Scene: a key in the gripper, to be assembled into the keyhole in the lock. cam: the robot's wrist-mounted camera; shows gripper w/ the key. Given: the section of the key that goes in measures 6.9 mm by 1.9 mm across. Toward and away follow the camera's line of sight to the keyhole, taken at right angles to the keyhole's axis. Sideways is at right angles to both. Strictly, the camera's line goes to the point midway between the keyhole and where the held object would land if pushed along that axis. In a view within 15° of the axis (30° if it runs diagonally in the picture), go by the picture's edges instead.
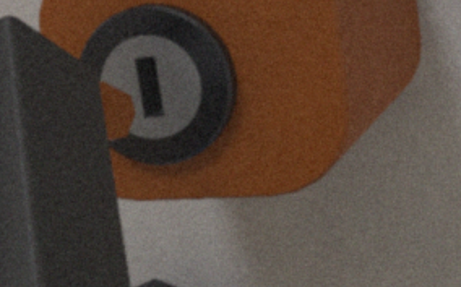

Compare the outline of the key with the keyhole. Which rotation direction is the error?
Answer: Counterclockwise
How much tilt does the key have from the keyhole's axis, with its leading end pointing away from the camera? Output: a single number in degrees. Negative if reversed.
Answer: -3
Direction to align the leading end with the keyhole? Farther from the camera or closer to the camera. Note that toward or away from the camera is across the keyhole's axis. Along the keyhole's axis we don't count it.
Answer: farther
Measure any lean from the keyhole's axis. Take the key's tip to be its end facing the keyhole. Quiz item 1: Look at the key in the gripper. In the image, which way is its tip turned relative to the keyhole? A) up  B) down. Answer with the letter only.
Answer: B
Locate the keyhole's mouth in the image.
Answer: (149, 87)
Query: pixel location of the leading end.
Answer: (126, 106)
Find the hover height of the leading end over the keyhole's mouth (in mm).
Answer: 11.6 mm
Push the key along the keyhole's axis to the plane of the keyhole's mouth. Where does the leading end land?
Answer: (164, 86)
